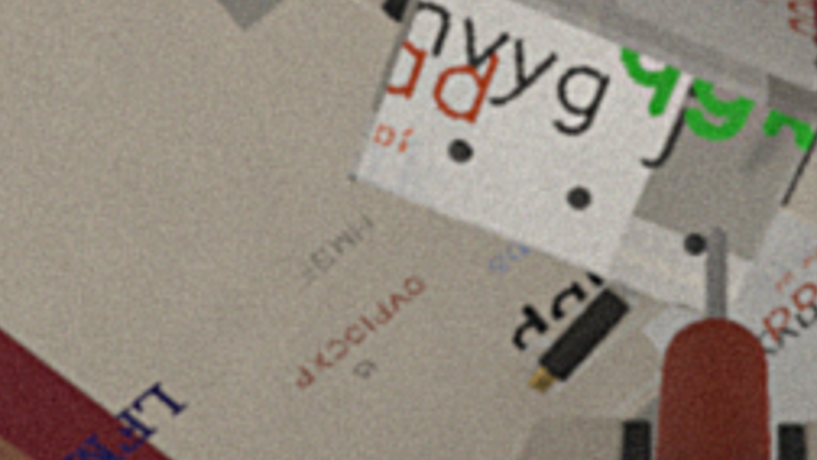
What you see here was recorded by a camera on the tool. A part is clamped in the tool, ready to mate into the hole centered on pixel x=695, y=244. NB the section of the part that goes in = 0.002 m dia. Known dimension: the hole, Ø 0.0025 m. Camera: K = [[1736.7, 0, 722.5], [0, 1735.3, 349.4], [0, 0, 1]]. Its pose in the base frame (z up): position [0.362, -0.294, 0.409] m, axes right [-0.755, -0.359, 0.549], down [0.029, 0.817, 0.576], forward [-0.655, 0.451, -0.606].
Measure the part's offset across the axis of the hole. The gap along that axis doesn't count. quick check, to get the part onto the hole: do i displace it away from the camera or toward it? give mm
away from the camera, 4.5 mm

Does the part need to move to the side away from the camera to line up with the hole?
Yes

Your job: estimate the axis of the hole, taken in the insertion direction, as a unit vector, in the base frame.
[-0.60, 0.00, -0.80]

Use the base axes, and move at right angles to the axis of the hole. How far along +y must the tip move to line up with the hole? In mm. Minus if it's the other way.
5.0

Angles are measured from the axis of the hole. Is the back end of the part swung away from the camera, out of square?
No

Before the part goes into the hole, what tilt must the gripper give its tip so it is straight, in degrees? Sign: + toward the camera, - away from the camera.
+3°

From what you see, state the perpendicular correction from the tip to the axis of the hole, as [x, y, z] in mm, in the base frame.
[0.5, 5.0, -0.4]

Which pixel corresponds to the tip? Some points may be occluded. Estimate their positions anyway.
(717,227)

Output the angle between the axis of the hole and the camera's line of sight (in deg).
25

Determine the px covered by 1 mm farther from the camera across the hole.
9.1

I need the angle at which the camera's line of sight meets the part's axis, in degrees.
21

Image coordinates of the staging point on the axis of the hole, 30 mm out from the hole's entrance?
(684,395)

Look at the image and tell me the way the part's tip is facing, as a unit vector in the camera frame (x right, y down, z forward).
[0.00, -0.42, 0.91]

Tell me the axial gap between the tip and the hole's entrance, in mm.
5.5

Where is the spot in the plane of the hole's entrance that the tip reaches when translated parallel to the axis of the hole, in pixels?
(718,204)
